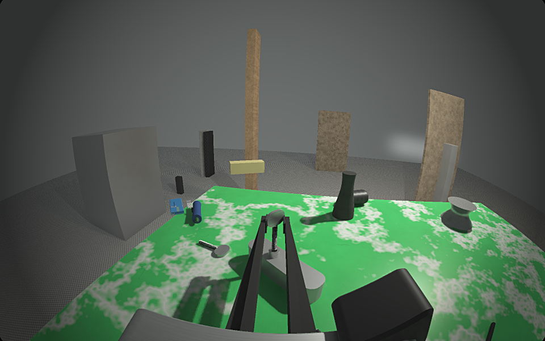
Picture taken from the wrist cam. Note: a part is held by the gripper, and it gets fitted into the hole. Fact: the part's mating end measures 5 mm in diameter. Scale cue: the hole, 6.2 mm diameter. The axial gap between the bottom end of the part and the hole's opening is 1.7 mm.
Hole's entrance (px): (274, 250)
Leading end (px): (274, 248)
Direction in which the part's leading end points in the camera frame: [-0.02, 0.96, 0.27]
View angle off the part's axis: 52°
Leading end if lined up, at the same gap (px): (274, 248)
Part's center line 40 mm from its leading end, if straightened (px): (275, 212)
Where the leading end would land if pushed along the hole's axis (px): (274, 250)
